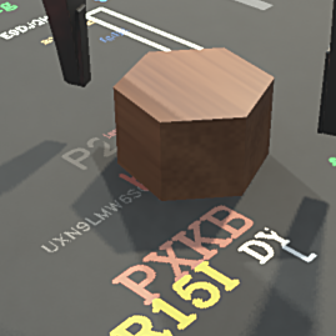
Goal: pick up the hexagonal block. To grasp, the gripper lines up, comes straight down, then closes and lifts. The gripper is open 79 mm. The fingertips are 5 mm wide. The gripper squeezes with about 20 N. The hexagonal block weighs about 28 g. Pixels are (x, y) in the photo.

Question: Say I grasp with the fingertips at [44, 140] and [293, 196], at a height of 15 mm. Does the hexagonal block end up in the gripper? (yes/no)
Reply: no
